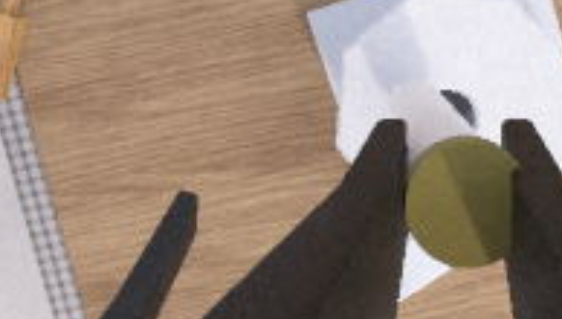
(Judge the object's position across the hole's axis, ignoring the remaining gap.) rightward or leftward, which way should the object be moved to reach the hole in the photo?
rightward

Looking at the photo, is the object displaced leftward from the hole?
Yes

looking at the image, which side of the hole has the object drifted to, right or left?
left

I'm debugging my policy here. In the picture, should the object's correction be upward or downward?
Downward

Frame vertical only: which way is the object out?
Toward the top

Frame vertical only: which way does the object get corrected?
Toward the bottom

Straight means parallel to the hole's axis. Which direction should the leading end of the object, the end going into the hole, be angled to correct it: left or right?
right
